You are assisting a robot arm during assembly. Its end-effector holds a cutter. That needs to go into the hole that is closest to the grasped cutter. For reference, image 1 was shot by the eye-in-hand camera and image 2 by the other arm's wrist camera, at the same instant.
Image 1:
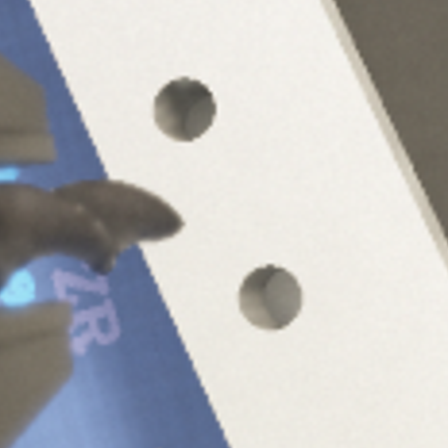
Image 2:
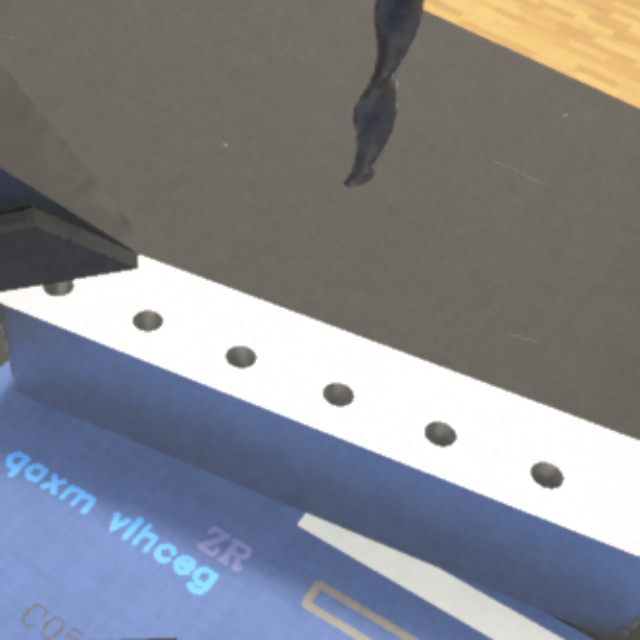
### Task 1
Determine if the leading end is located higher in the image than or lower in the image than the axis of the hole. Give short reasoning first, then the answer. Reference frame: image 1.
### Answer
Leading end at [141, 223], hole at [270, 297]
Gap along the axis ≈ 52.7 mm
Pushed straight in, it lands at [265, 243]
Its miss has a component of 54.1 px toward the top of the picture
Scale that way ≈ 8.74 px/mm
Offset = 54.1 / 8.74 = 6.2 mm
Final answer: higher

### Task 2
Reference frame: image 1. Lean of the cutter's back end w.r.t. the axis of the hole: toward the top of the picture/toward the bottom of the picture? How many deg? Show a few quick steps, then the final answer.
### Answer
Leading end at [141, 223]
20 mm back along its center line: [38, 233]
If it were straight, that would be at [60, 209]
The difference has a component of 23.6 px toward the bottom of the picture
At about 15.15 px/mm, that's 23.6 / 15.15 = 1.6 mm
Its back end leans asin(1.6 / 20) = 5° that way, so its leading end points toward the top of the picture
Final answer: 5° down

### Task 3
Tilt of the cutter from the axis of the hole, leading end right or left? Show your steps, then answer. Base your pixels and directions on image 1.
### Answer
Leading end at [141, 223]
20 mm back along its center line: [38, 233]
If it were straight, that would be at [60, 209]
The difference has a component of 21.7 px left
At about 14.58 px/mm, that's 21.7 / 14.58 = 1.5 mm
Its back end leans asin(1.5 / 20) = 4° that way, so its leading end points right
Final answer: right

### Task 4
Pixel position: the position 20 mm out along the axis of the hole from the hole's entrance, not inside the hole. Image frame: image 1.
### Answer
[234, 298]

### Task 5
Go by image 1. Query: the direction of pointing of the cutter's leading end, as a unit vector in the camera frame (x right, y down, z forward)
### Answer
[0.28, -0.06, 0.96]

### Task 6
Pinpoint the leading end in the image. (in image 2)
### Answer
[359, 177]

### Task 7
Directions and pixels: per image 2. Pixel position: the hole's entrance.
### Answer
[338, 394]

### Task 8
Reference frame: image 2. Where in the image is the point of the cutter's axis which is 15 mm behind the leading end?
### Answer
[376, 104]

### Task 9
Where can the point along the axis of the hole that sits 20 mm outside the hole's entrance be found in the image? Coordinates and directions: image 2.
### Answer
[354, 330]

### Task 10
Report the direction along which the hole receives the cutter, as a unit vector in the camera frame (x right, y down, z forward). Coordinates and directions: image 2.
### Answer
[-0.08, 0.59, 0.80]

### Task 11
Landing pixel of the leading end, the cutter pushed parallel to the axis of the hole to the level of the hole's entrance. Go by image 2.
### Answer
[317, 379]
